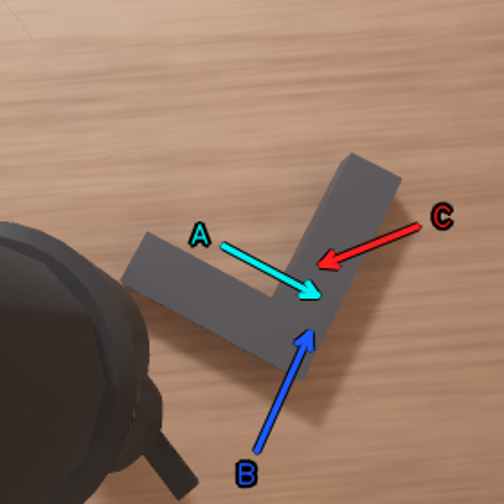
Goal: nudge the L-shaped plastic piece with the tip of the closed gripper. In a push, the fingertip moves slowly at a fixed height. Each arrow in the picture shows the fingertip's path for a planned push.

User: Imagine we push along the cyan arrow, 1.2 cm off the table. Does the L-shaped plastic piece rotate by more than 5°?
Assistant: No.
